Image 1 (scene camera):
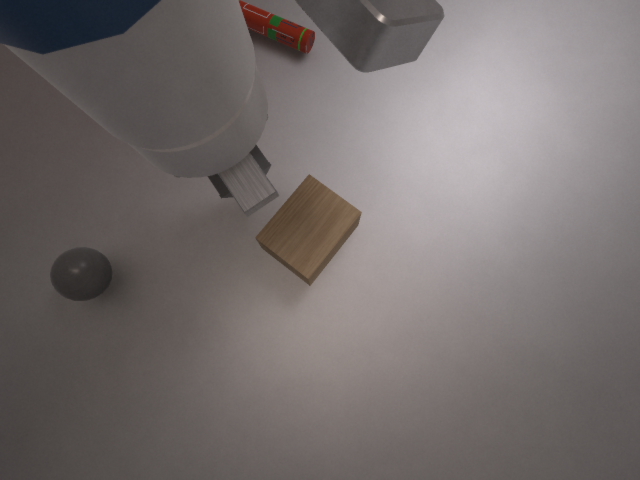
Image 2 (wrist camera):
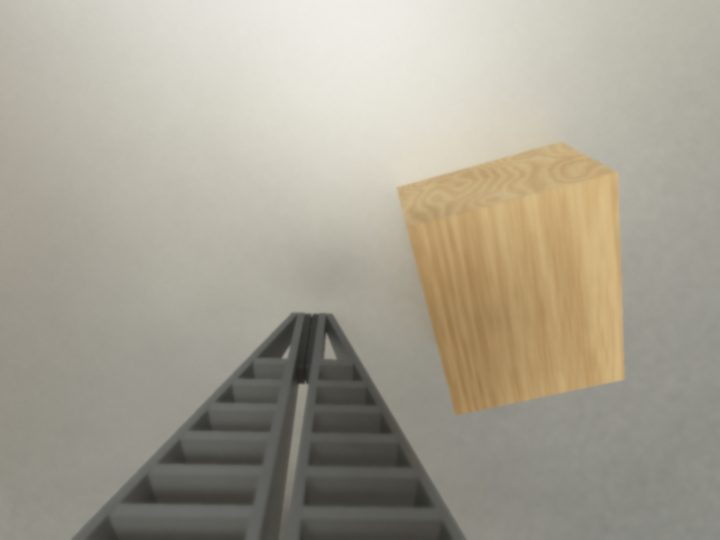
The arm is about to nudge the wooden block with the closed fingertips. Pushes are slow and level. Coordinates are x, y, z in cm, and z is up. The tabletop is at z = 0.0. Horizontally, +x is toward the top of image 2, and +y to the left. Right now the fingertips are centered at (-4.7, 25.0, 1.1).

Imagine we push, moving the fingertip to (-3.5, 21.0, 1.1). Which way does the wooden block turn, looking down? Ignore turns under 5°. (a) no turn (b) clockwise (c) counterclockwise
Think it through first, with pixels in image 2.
The push goes from (312, 321) to (471, 280).
In image 2, it goes mostly right.
The center of mass is at (507, 280). Projected to the push's height, it's at (503, 274).
The push's line passes through the center of mass.
Pushing right, through the center of mass, slides it with almost no turn.
Answer: a

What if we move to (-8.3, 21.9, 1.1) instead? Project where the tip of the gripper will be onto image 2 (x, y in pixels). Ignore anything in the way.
(421, 422)

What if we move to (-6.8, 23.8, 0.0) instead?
(358, 361)
